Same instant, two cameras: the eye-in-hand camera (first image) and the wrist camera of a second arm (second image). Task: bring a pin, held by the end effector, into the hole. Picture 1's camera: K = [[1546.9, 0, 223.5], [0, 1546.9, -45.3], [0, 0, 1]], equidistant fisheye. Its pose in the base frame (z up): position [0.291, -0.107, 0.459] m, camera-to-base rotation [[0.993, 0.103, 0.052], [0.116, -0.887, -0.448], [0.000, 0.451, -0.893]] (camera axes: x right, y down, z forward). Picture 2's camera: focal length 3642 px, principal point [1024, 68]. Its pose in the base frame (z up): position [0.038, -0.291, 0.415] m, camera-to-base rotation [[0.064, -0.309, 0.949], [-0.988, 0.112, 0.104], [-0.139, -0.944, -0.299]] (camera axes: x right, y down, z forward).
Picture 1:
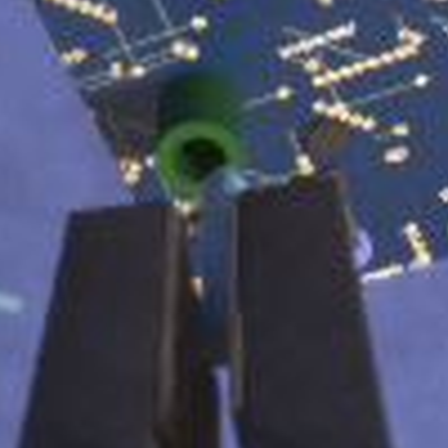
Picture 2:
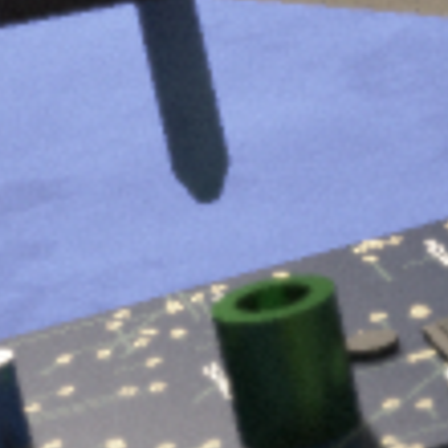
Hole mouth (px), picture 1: [199, 160]
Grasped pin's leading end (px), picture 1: [223, 173]
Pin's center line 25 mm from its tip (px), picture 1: [223, 332]
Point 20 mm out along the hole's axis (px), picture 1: [196, 276]
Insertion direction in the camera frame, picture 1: [0.00, -0.45, 0.89]
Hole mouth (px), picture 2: [272, 297]
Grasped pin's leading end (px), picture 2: [208, 199]
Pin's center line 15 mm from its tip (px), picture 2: [168, 18]
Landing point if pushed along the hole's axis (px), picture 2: [229, 293]
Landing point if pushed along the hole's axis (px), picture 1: [223, 130]

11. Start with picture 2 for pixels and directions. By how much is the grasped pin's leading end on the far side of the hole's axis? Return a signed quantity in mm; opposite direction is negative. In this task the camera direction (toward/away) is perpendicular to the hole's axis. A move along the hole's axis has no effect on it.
3.4
